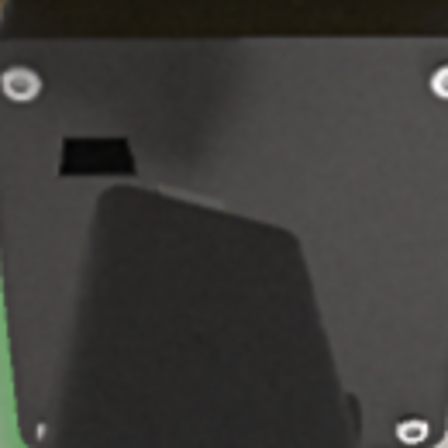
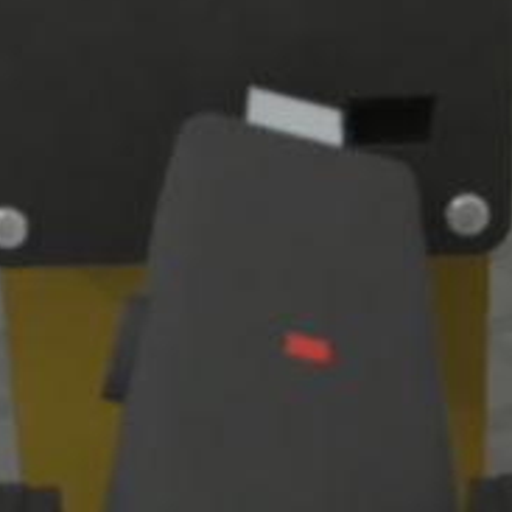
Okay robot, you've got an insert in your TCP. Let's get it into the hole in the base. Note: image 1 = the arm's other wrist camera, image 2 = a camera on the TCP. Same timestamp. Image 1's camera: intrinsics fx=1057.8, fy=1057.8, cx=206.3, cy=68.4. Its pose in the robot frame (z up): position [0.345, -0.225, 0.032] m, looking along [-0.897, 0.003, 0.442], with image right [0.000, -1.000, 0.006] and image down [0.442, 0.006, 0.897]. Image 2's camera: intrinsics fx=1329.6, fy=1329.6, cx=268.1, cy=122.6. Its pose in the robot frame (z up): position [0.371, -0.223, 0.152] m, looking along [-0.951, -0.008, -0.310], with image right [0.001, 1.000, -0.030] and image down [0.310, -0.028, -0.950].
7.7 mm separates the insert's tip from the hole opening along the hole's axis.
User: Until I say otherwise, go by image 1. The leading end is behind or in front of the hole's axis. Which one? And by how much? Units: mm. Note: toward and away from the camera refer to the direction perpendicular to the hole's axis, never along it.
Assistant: Behind, 1.7 mm

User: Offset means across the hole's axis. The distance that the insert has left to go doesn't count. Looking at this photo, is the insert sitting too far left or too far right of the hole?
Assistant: It's sitting too far right.

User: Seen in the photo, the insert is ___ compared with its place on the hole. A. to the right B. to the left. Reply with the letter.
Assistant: A

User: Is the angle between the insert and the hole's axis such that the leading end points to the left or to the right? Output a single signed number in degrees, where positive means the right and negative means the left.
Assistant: -1

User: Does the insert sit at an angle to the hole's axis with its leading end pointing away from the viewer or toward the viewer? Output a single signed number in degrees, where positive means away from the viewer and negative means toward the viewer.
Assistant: 12

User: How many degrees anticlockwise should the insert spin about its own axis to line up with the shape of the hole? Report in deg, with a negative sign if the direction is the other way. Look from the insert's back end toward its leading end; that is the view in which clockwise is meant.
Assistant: 18

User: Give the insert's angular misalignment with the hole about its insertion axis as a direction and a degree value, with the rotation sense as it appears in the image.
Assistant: clockwise 18 deg
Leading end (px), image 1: [186, 210]
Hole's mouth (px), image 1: [96, 157]
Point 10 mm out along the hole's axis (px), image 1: [88, 199]
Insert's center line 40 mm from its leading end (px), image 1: [192, 383]
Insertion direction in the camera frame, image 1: [0.00, -0.44, 0.90]
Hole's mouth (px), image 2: [391, 122]
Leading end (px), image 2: [288, 119]
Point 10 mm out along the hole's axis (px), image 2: [399, 151]
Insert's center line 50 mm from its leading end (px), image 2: [278, 442]
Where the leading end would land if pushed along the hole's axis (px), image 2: [287, 98]
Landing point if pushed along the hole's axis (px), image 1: [187, 177]

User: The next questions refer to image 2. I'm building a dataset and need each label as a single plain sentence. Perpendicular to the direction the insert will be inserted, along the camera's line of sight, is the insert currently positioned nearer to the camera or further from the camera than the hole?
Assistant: It is positioned nearer to the camera.
